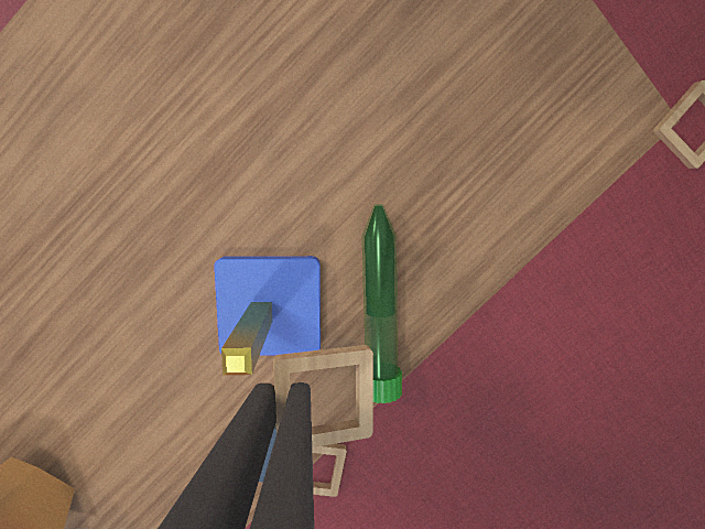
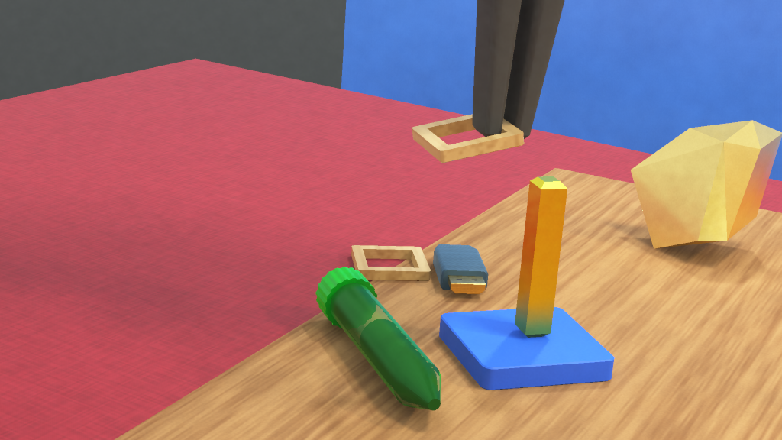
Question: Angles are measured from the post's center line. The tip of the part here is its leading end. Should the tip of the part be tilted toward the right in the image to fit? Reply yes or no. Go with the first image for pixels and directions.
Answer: yes

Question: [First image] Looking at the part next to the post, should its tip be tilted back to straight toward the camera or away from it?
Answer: Its tip should be tilted back toward the camera.

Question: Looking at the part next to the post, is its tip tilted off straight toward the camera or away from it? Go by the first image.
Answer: Its tip is tilted off away from the camera.

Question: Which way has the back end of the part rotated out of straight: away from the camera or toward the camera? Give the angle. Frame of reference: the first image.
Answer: Toward the camera, 3°

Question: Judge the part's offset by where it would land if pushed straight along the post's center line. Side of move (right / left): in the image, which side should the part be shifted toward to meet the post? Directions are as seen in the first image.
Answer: Left

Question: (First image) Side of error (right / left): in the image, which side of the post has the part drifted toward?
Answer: Right
